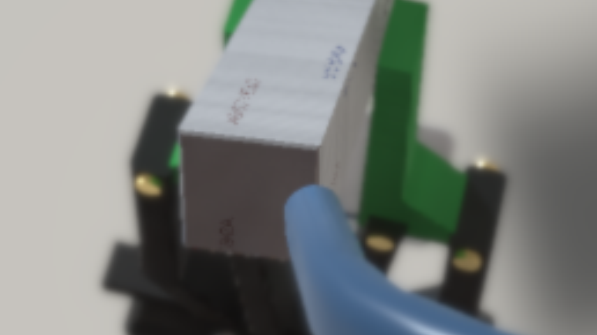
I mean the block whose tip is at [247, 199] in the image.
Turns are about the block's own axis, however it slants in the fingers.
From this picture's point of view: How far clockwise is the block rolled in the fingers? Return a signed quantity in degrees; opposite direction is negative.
-7
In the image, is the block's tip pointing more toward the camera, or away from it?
toward
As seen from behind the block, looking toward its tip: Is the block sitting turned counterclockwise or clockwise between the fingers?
clockwise
